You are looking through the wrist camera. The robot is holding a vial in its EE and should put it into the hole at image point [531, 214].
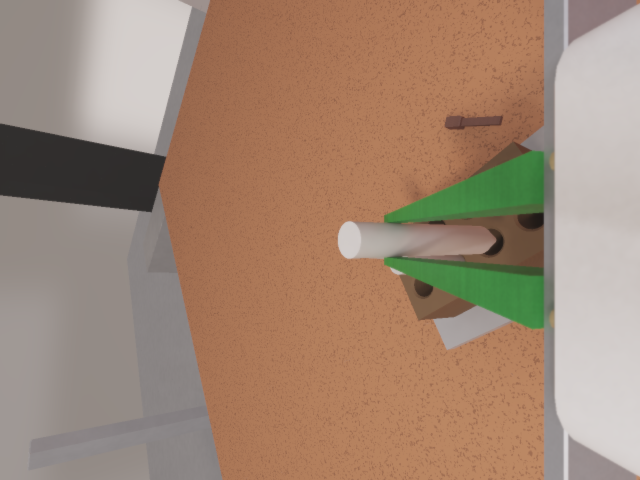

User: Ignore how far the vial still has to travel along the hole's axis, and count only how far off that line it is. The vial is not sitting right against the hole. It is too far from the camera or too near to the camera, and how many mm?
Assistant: Too far from the camera, by 4.2 mm.

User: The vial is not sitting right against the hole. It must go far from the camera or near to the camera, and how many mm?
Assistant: Near to the camera, by 4.2 mm.

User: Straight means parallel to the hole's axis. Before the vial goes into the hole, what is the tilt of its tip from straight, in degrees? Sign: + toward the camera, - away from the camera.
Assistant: +2°

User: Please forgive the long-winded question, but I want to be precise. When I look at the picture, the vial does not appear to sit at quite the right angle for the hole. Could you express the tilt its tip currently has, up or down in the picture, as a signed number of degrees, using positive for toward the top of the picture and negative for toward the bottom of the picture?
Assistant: +5°

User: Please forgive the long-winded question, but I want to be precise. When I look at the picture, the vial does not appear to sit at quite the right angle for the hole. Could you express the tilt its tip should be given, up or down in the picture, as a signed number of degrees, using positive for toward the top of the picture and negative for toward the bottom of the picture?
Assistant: -5°

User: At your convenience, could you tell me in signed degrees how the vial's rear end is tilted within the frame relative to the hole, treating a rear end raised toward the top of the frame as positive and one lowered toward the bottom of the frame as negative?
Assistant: -5°

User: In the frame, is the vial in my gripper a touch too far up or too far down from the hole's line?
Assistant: down

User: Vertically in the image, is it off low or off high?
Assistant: Low

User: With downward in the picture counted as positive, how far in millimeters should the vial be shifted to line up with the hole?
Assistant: -20.4 mm
